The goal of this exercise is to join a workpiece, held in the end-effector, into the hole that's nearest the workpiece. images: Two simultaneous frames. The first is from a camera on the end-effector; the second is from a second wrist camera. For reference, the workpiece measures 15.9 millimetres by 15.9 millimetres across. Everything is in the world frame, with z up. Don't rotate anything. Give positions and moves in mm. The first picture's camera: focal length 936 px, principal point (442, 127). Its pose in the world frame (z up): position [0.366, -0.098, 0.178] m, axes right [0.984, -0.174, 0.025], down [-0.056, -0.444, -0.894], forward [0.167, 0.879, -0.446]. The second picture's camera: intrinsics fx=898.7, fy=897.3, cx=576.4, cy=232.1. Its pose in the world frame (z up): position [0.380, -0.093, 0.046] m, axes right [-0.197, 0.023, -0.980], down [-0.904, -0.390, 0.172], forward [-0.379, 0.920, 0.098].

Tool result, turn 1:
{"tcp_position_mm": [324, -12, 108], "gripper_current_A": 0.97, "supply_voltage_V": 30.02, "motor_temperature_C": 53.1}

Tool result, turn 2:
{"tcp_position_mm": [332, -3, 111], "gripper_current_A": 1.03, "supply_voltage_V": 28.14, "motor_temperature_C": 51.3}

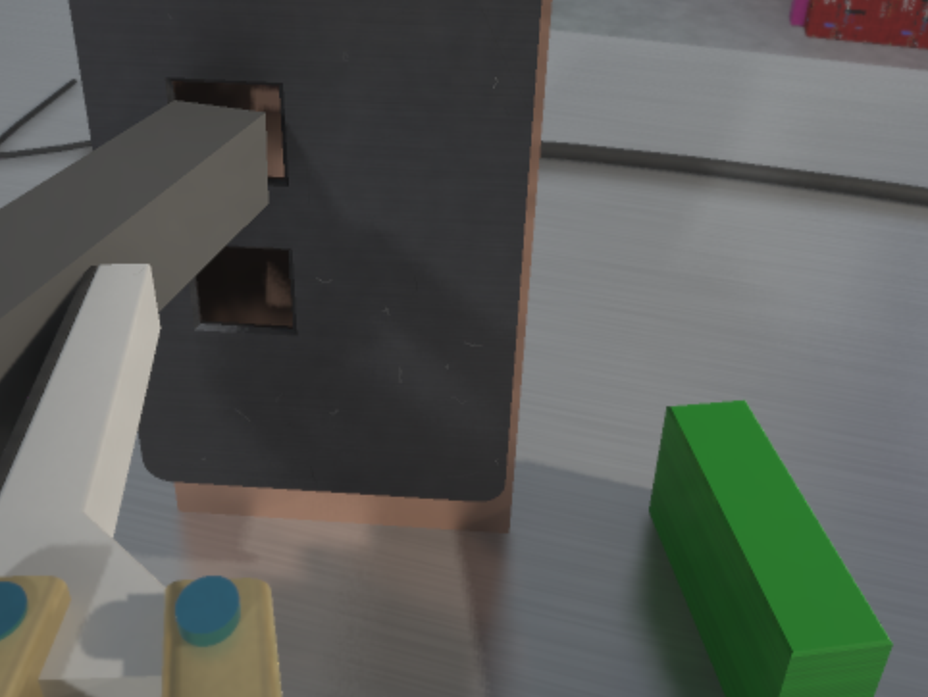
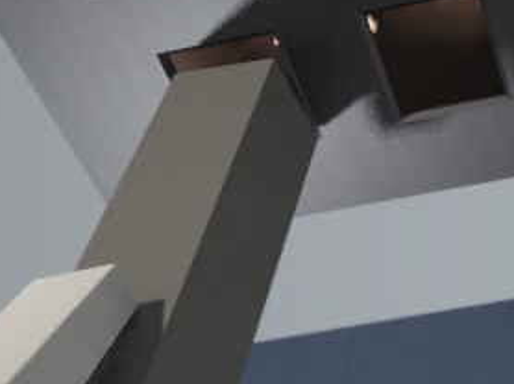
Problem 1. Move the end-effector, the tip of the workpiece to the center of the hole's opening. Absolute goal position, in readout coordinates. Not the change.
[333, -1, 113]

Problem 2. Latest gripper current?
1.03 A

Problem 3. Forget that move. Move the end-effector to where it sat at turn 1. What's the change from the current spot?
[-8, -9, -3]
